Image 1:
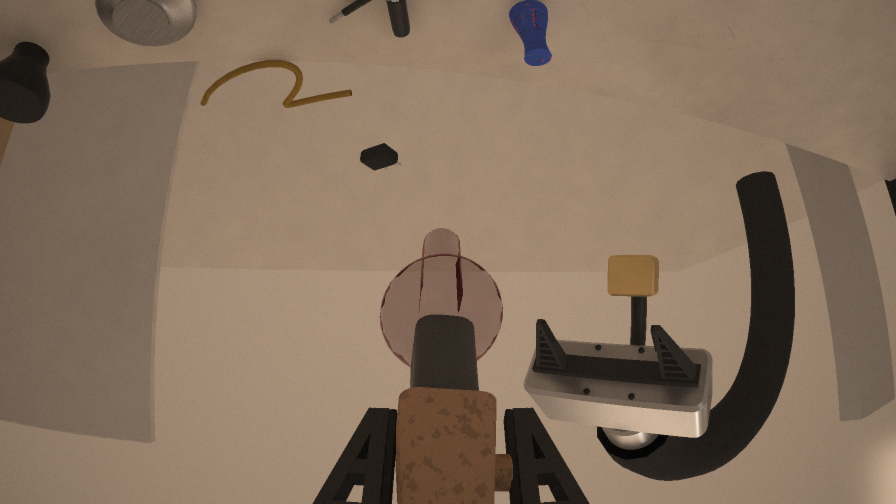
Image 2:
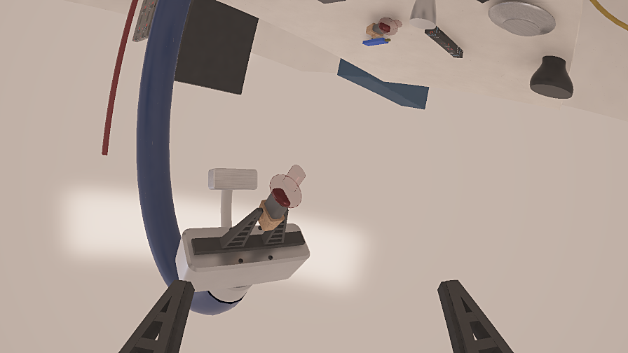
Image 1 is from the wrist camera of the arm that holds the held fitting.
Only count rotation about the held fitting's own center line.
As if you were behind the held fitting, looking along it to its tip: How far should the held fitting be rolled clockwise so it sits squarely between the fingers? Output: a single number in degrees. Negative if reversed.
-8

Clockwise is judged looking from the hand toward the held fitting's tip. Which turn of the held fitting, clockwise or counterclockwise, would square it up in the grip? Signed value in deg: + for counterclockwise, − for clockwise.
+8

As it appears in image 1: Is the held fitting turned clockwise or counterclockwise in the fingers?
clockwise

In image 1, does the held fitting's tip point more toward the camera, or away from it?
away
